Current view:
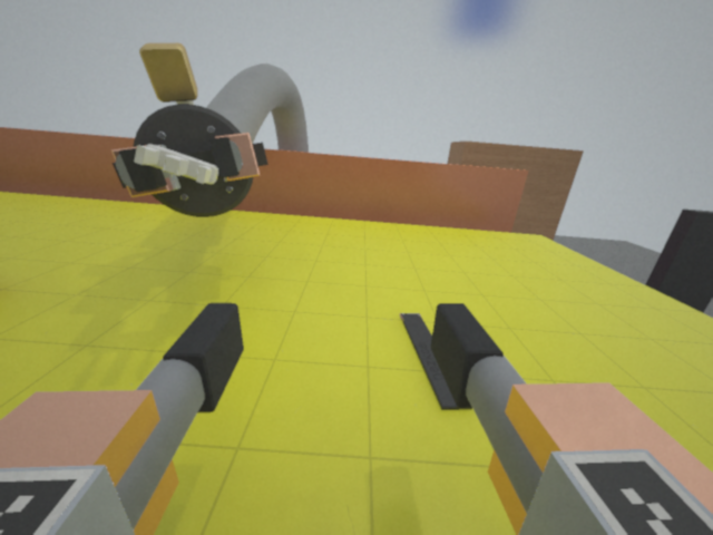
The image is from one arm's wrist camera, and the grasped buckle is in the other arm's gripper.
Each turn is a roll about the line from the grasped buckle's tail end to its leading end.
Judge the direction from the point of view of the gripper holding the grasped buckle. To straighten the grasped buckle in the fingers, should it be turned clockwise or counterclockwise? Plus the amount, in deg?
Clockwise, 29°
